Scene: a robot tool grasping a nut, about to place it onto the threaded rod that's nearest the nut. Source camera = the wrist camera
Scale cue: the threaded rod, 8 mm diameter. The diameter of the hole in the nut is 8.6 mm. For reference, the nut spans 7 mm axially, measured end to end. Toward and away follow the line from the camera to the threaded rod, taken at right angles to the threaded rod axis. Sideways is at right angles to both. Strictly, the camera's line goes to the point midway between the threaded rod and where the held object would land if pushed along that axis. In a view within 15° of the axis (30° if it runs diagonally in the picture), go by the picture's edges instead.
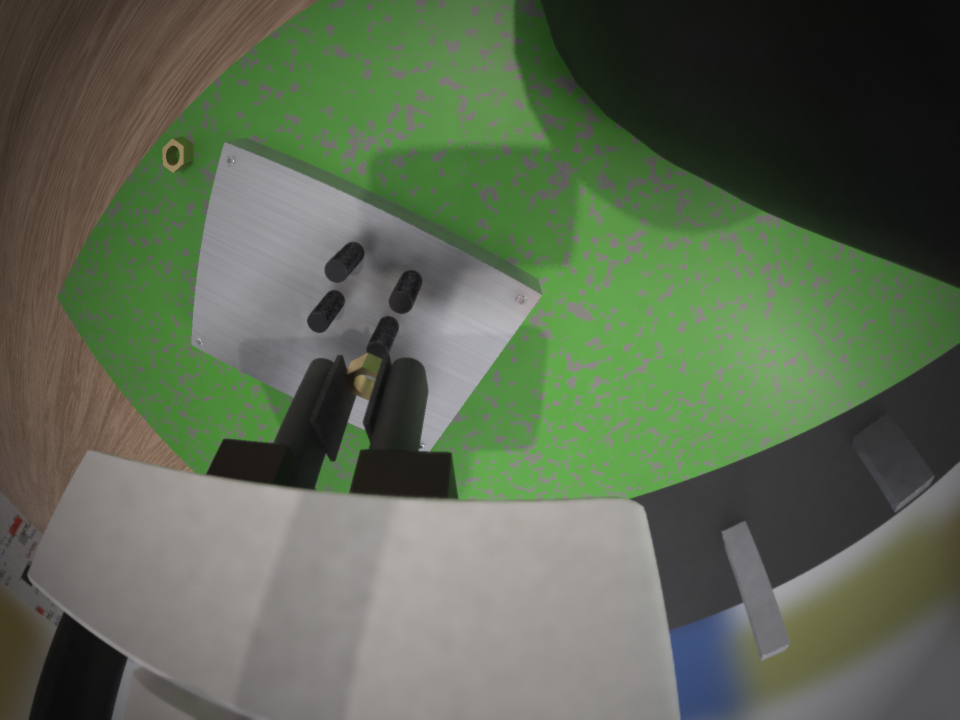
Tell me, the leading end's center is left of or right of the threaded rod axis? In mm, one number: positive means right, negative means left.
1.1
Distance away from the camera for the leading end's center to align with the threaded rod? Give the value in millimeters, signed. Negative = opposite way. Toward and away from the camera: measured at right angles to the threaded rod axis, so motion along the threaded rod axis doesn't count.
-0.3
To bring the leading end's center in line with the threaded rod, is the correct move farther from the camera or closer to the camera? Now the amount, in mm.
closer, 0.3 mm
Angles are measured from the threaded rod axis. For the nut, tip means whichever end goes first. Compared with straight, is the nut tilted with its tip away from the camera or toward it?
It's tilted with its tip toward the camera.
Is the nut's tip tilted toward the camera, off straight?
Yes.
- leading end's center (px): (372, 370)
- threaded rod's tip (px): (377, 351)
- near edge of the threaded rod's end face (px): (380, 343)
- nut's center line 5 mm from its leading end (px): (368, 381)
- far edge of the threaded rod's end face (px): (373, 360)
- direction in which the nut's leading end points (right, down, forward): [0.04, -0.66, 0.75]
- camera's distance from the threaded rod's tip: 13.1 cm
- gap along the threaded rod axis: 9.3 mm
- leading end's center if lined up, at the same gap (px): (369, 368)
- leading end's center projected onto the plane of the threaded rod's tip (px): (379, 353)
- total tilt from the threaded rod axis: 6 degrees
